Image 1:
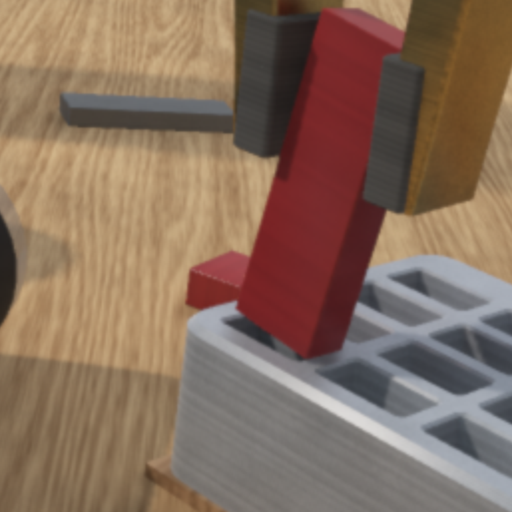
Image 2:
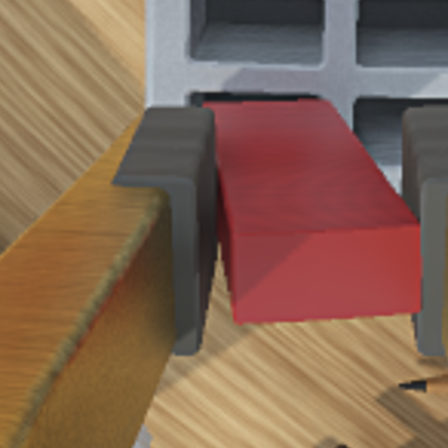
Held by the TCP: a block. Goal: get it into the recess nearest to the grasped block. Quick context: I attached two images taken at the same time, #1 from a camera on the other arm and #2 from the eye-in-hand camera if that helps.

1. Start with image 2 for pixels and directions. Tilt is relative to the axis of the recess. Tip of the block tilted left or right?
Left
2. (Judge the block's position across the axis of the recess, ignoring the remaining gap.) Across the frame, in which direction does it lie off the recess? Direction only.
right
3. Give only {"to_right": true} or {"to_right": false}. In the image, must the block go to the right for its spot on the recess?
{"to_right": false}
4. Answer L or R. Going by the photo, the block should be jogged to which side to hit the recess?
L
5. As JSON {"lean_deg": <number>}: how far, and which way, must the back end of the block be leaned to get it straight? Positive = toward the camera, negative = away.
{"lean_deg": -4}
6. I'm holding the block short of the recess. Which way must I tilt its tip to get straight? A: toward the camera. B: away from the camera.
A
